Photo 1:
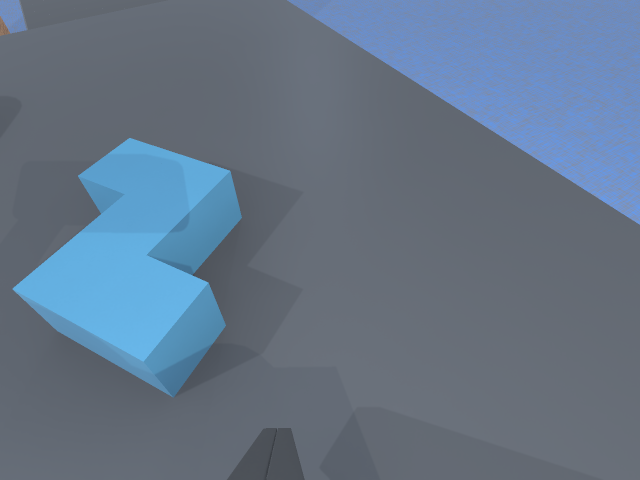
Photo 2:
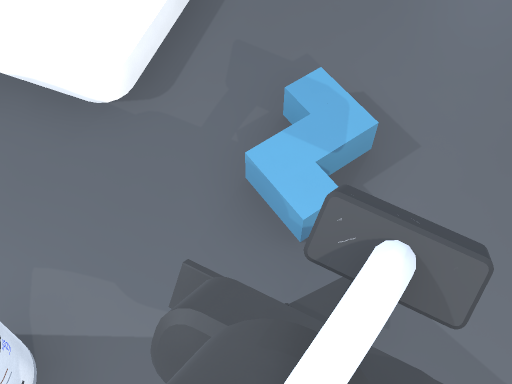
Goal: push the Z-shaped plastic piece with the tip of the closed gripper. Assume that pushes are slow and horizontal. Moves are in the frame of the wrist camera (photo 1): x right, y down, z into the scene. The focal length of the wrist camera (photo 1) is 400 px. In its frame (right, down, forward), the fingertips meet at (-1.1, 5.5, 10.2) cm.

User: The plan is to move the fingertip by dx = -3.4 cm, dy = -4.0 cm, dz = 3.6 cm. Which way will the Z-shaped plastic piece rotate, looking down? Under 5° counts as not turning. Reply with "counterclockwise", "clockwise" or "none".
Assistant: none

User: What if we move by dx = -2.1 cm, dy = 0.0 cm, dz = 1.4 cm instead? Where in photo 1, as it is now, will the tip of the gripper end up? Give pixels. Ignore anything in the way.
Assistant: (210, 428)

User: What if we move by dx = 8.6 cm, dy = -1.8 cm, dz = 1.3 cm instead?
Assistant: (582, 367)

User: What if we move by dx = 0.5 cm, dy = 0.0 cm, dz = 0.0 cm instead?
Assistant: (296, 454)

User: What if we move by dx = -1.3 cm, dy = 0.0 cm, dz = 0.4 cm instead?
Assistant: (230, 446)

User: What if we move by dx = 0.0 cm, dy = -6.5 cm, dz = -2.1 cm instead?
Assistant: (268, 192)
